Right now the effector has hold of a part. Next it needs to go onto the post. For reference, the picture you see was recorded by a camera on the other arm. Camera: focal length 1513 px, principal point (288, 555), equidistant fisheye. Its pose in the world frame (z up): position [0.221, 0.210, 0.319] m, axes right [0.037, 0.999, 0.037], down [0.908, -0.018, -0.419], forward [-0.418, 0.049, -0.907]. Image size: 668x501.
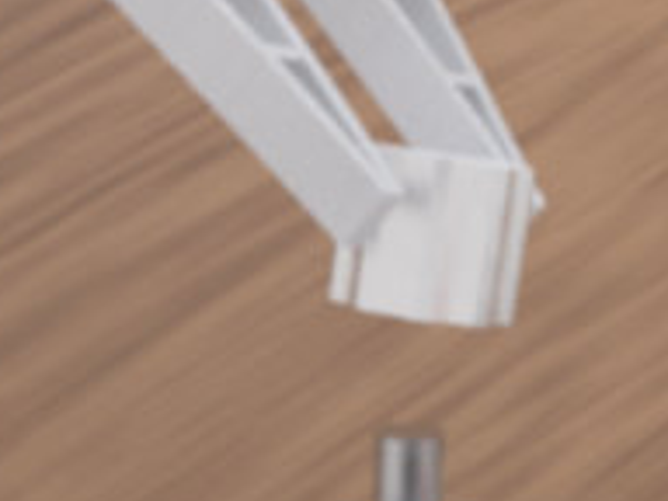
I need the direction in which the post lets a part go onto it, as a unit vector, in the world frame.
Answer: [0.71, 0.00, -0.70]

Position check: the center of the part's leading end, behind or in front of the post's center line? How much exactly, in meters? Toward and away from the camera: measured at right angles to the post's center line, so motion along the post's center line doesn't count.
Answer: 0.0017 m behind

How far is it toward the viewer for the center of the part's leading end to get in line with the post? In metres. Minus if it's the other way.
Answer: 0.0017

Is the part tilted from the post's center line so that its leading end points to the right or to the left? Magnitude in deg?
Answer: 7 degrees left

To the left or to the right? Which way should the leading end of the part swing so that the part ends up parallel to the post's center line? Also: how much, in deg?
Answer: 7 degrees right

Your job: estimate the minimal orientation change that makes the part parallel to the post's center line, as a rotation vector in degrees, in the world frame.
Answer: [5, 2, 5]

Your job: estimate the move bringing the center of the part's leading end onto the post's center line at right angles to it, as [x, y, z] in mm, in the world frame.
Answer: [1.1, -1.1, 1.1]

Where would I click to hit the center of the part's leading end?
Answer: (420, 306)

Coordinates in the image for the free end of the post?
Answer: (409, 431)

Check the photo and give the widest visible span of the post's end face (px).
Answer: 72

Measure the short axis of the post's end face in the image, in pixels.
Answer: 19

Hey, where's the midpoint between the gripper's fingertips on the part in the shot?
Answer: (448, 224)

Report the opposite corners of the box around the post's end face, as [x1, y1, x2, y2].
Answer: [374, 421, 445, 440]

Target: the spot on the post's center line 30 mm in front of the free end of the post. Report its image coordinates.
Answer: (415, 165)

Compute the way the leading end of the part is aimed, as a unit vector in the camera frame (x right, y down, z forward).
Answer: [-0.12, 0.94, 0.31]

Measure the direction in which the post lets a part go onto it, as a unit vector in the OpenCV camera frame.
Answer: [0.00, 0.94, 0.34]

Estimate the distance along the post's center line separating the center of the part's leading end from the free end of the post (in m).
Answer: 0.0140

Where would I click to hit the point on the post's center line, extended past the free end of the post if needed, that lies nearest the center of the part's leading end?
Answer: (412, 309)

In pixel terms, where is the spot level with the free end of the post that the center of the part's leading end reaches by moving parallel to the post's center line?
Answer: (417, 427)
